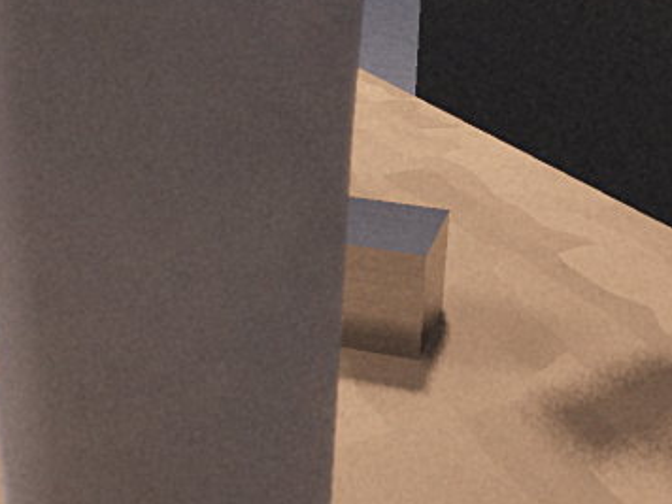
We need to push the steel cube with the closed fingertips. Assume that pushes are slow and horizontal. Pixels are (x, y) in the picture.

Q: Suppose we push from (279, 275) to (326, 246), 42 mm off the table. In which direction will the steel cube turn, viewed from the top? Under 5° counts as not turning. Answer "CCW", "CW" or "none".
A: CW
